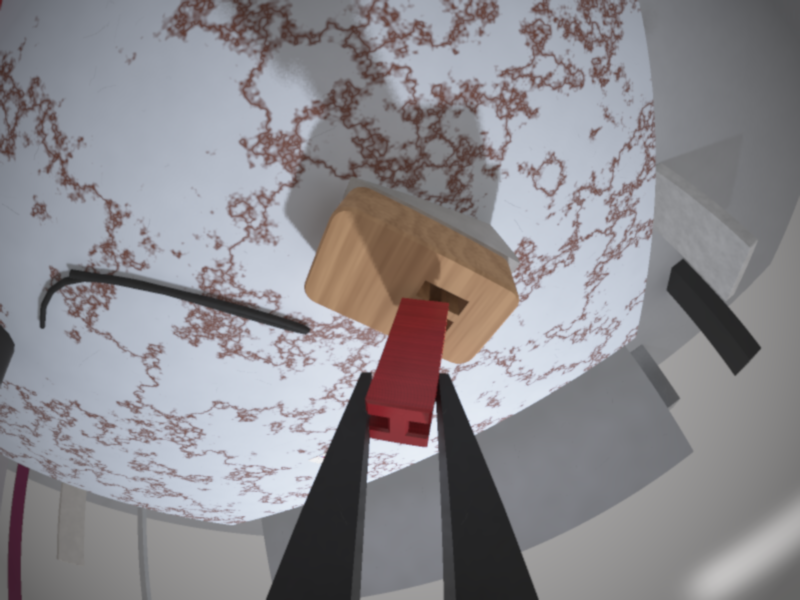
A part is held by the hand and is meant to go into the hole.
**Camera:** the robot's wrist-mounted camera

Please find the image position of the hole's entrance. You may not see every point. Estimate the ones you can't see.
(435, 309)
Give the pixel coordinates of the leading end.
(424, 318)
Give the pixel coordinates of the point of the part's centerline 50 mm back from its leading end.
(406, 392)
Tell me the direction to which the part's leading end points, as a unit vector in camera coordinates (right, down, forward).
[0.19, -0.52, 0.83]
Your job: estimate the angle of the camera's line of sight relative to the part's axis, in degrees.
36 deg
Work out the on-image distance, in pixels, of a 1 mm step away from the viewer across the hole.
1.6
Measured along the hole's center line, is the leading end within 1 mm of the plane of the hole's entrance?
no
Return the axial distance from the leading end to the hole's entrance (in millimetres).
7.4 mm
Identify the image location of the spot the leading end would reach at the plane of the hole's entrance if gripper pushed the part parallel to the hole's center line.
(424, 309)
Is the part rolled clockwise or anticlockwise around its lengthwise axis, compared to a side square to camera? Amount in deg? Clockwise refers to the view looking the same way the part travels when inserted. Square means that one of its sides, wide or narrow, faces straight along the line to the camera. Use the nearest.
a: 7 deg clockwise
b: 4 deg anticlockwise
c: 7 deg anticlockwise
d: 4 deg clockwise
c
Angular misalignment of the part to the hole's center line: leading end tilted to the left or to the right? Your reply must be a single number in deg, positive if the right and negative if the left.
5
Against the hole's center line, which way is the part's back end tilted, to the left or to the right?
left
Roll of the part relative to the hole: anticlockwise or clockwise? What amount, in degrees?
anticlockwise, 25 deg
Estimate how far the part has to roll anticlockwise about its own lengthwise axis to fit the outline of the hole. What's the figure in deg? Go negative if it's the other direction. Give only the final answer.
-25
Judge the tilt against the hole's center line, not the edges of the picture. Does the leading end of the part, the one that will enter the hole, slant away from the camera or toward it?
away
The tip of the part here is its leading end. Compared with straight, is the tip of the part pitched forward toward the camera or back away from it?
The tip is pitched back away from the camera.
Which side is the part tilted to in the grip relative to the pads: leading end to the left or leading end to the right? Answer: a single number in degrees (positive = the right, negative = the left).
10
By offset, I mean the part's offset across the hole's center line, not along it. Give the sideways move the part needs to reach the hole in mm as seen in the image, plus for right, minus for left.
+5.3 mm
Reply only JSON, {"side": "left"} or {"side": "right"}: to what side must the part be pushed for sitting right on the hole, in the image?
{"side": "right"}
